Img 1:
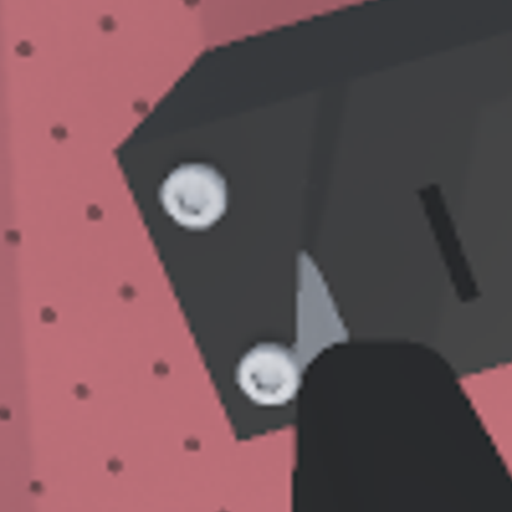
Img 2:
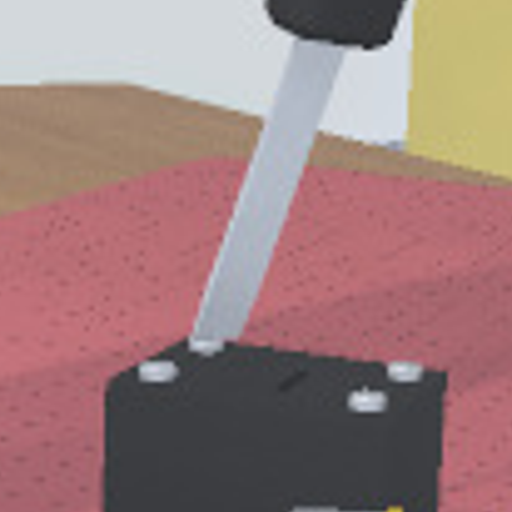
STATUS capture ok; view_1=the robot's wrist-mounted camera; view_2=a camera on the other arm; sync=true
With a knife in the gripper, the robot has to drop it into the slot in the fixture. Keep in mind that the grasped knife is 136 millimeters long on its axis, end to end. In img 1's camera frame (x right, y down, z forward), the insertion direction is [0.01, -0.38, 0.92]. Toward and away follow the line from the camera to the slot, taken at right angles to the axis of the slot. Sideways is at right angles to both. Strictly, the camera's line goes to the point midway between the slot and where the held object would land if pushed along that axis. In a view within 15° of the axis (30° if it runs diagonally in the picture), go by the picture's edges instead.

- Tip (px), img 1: (300, 307)
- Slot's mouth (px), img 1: (448, 243)
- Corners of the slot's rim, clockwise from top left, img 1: (416, 189), (437, 183), (480, 296), (460, 302)
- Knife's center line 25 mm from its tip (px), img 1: (331, 385)
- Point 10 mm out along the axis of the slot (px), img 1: (432, 282)
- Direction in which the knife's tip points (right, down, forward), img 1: [-0.28, -0.28, 0.92]
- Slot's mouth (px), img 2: (293, 381)
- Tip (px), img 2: (215, 338)
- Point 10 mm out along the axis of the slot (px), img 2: (296, 317)
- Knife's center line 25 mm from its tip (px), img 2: (268, 190)
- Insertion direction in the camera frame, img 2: [-0.08, 0.98, 0.17]
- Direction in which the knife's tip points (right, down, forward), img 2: [-0.37, 0.91, 0.21]
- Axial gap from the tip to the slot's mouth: 5.1 mm
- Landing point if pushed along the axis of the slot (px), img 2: (213, 370)
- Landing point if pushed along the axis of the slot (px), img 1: (311, 287)

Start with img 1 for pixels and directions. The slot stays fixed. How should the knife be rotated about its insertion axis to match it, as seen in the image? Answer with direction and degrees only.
counterclockwise 24 degrees

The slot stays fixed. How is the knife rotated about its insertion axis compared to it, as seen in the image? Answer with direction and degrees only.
clockwise 24 degrees

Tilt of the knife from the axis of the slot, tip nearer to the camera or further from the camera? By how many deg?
13° further

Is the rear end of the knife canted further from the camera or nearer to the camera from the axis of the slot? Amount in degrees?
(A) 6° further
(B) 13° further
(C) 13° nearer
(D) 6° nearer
C

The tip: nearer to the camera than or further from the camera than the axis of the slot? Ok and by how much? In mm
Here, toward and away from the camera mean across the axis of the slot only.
9.4 mm further

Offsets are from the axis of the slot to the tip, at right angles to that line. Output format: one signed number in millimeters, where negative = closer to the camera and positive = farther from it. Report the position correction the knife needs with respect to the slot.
-9.4

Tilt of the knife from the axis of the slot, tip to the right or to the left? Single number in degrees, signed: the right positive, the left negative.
-12

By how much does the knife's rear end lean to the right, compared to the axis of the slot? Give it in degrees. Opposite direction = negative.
12

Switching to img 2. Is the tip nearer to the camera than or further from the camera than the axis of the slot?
Further

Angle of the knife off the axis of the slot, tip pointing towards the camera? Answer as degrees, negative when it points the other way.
-6

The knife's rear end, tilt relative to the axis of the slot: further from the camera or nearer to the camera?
Nearer

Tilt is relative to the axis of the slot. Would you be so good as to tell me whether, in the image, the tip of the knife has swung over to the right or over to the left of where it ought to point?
It has swung 16° over to the left.

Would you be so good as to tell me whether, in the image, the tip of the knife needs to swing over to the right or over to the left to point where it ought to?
It needs to swing 16° over to the right.
